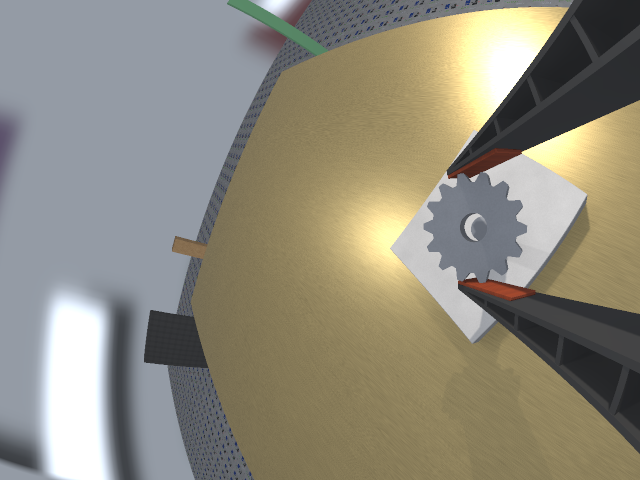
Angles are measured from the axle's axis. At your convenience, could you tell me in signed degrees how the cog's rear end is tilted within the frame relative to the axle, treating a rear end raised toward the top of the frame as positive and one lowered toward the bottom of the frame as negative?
-19°
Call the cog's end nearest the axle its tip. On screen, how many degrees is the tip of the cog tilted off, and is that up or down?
19°, up
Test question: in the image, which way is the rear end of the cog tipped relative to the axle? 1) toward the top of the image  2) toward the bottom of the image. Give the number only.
2
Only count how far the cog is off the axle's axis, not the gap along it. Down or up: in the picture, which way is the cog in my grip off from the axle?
down
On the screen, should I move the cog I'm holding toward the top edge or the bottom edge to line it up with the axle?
top
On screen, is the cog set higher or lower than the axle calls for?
lower
